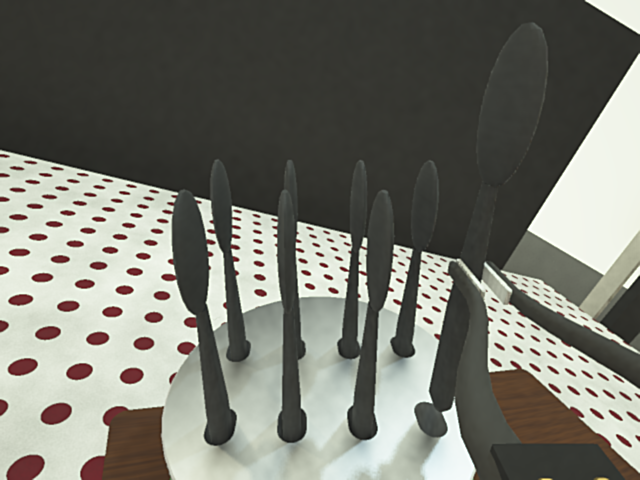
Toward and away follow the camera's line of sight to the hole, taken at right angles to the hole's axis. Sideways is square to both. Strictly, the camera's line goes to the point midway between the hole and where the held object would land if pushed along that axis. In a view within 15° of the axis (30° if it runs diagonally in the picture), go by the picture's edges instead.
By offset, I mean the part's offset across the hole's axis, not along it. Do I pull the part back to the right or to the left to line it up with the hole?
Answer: left
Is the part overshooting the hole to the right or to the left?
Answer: right
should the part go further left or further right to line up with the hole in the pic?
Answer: further left
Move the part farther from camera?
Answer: No
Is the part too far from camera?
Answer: Yes
